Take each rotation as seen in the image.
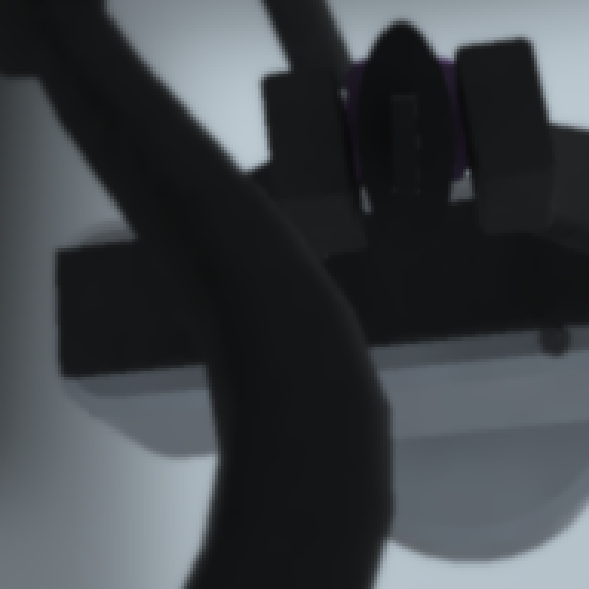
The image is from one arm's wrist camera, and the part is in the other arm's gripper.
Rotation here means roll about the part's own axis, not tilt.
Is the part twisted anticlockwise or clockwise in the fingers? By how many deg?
7 deg clockwise
